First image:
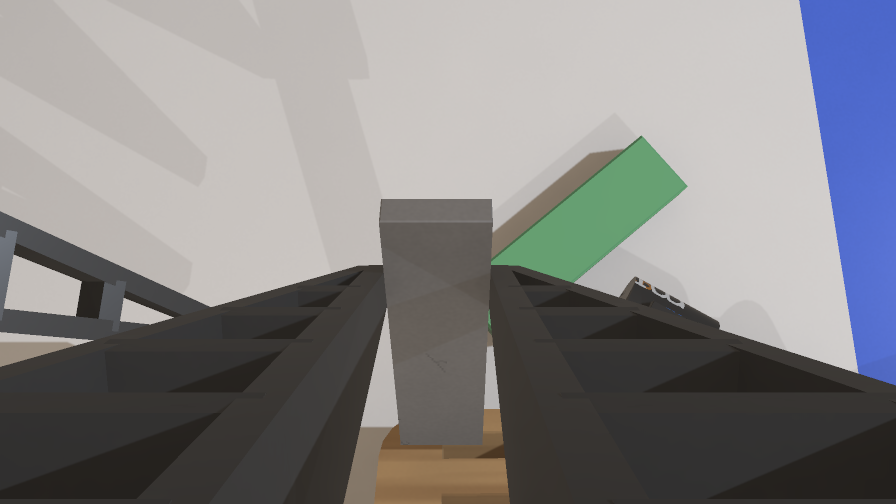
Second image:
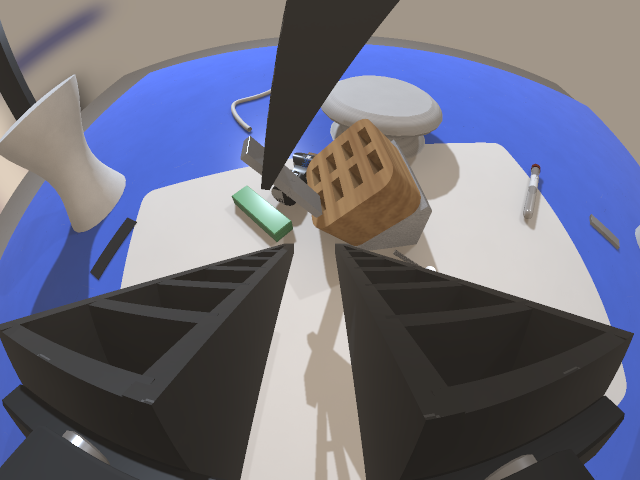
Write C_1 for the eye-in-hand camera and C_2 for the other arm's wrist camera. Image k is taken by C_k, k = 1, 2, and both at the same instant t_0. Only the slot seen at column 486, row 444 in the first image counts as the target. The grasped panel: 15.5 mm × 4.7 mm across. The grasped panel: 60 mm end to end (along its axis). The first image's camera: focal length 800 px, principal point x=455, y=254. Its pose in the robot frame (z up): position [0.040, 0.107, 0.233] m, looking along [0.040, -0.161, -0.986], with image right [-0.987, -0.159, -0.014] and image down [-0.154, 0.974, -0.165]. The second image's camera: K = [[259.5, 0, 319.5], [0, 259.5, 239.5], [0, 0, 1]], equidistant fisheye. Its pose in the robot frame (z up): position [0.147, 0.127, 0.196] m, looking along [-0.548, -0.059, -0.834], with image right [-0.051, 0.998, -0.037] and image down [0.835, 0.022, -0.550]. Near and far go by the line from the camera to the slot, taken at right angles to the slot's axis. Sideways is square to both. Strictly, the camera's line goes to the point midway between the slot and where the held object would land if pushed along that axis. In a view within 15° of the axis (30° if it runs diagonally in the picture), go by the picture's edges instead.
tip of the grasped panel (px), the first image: x=441, y=434
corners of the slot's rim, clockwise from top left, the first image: x=442, y=431, x=530, y=430, x=532, y=457, x=442, y=458
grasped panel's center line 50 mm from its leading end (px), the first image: x=437, y=257
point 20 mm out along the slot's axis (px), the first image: x=487, y=373
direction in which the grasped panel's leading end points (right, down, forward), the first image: [0.00, 0.68, 0.73]
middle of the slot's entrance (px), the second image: x=320, y=201
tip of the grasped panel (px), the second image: x=318, y=206
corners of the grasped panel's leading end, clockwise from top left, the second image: x=313, y=199, x=319, y=195, x=322, y=214, x=316, y=218
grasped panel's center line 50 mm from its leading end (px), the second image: x=259, y=158
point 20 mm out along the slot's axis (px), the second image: x=297, y=188
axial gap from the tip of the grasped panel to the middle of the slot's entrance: 0.006 m
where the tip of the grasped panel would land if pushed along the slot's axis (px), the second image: x=324, y=210
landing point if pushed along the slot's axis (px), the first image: x=442, y=453
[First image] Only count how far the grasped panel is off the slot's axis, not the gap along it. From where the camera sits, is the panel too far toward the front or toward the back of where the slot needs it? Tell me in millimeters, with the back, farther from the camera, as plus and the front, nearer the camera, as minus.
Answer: -2 mm
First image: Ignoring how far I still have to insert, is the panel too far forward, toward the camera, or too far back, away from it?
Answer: It's too far forward.
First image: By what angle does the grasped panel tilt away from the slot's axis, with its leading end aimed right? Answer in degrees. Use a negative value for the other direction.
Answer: -1
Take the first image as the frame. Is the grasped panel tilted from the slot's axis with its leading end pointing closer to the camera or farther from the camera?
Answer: farther
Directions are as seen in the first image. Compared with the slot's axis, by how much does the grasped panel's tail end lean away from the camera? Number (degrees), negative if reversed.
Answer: -9
